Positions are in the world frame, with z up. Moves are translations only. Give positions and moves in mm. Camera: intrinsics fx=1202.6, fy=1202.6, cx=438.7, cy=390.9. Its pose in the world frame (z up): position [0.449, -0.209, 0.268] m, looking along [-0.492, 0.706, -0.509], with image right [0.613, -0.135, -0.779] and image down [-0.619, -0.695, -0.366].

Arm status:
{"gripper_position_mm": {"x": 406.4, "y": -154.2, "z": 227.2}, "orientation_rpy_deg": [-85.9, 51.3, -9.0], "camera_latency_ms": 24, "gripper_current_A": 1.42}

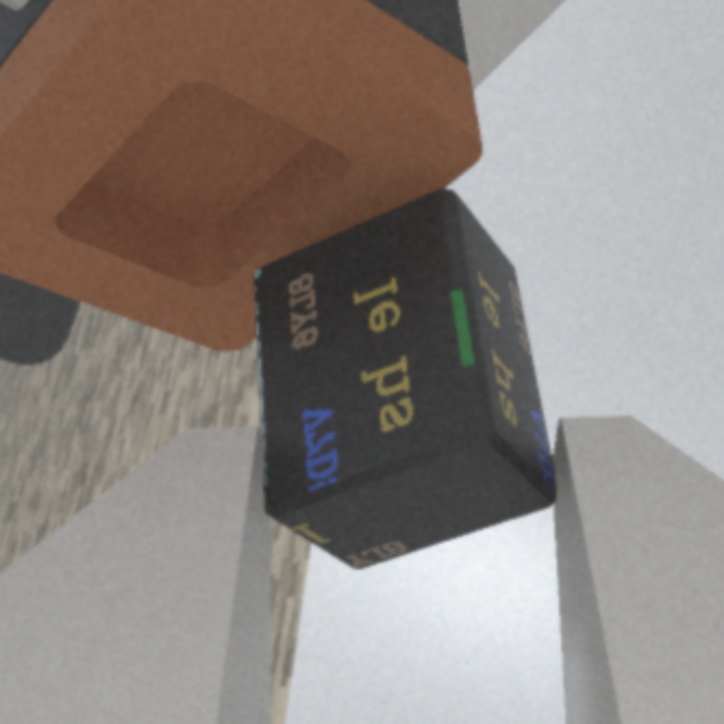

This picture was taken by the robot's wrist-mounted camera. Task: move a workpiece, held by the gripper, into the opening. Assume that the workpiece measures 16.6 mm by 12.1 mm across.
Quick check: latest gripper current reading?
1.42 A

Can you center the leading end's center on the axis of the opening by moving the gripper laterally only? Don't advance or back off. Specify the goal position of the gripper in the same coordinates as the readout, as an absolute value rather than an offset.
{"x": 403.7, "y": -155.6, "z": 241.2}
